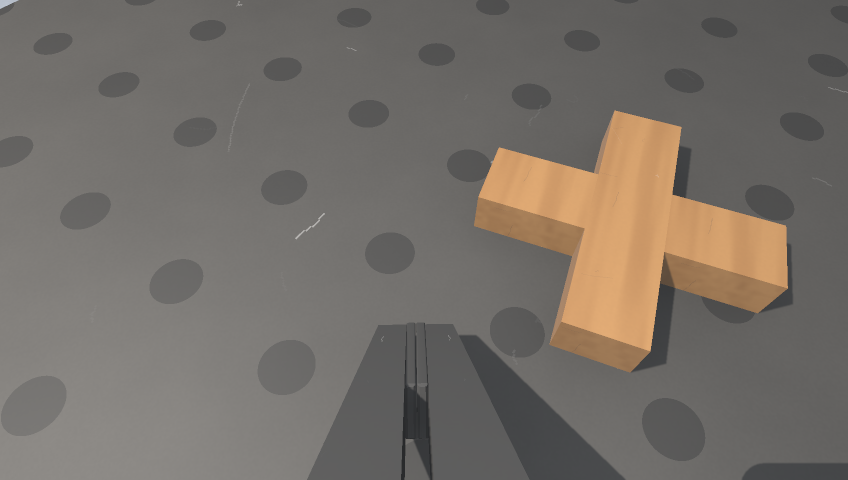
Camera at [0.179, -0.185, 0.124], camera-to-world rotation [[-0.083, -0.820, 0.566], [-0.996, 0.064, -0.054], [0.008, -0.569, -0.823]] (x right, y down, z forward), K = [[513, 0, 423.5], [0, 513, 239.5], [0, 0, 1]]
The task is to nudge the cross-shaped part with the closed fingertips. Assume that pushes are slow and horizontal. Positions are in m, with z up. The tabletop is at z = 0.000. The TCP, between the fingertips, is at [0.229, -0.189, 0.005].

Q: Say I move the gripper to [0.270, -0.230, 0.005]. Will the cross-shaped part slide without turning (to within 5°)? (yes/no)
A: no

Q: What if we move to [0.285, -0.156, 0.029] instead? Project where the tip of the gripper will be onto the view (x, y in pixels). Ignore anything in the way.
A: [277, 123]

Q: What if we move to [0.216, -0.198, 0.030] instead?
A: [470, 356]
